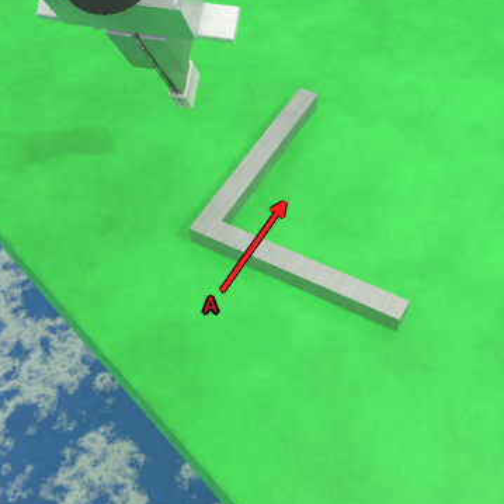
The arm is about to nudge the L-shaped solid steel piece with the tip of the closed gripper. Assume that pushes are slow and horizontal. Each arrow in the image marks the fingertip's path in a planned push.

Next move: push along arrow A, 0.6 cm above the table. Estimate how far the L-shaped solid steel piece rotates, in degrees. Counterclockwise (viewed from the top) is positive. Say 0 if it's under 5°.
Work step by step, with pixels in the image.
The push goes from (222, 289) to (283, 203).
In the image, it goes mostly up.
The center of mass is at (278, 210).
The push's line passes through the center of mass.
Pushing up, through the center of mass, slides it with almost no turn.
Answer: 0
